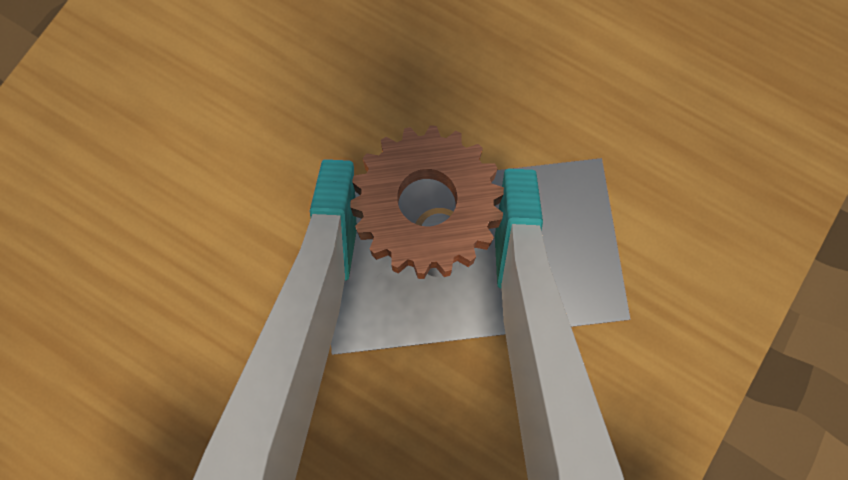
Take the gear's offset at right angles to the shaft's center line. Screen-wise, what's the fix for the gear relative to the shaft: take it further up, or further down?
Take it further down on the screen.
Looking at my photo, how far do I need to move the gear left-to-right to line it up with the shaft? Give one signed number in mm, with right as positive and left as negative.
+3.2 mm
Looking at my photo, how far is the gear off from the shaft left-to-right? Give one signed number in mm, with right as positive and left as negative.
-3.2 mm
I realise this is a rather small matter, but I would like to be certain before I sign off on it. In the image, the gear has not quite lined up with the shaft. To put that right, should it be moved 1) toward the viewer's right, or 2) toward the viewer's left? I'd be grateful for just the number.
1
